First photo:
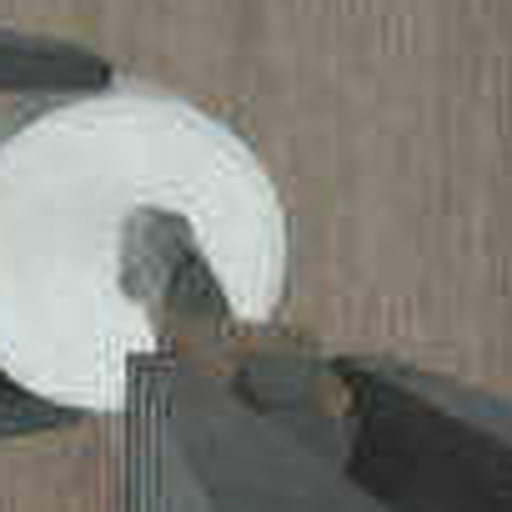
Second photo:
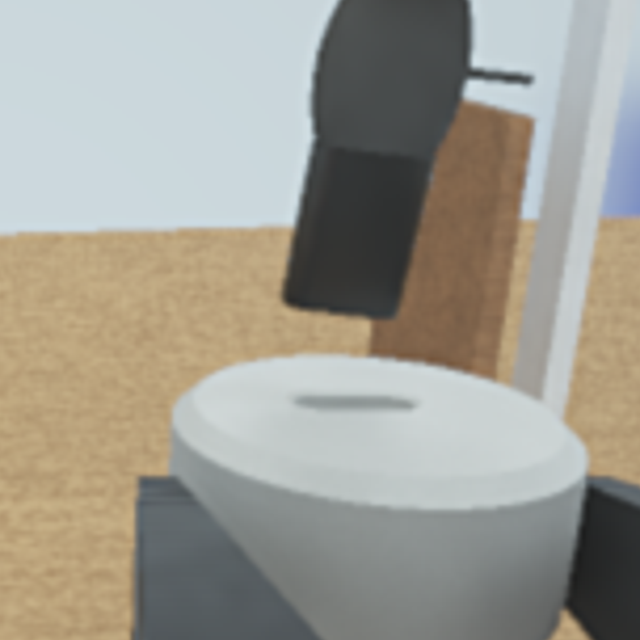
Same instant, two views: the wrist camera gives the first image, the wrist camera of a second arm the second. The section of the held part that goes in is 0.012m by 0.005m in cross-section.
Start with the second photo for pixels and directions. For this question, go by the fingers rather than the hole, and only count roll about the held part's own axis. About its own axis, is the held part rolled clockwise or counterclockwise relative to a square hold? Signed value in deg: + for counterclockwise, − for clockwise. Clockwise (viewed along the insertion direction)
-4
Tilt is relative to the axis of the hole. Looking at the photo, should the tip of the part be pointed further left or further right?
It should be pointed further right.
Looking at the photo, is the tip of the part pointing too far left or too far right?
It's pointing too far left.
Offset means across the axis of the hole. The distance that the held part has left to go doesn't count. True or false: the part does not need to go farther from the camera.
False
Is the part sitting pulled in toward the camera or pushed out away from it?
Pulled in toward the camera, 1.0 mm.
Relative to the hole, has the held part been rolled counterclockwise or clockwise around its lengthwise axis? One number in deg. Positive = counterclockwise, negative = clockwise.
-4
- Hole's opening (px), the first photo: [145, 255]
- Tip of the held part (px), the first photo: [162, 257]
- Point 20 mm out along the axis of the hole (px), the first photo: [182, 307]
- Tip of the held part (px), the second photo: [338, 309]
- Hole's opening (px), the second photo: [354, 399]
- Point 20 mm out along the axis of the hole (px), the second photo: [374, 207]
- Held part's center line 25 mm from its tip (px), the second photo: [394, 55]
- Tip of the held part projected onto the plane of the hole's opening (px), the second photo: [329, 400]
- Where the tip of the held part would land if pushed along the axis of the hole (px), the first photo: [145, 234]
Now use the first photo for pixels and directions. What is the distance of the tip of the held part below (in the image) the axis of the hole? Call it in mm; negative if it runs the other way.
-2.6
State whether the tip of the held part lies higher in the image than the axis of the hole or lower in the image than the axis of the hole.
Higher
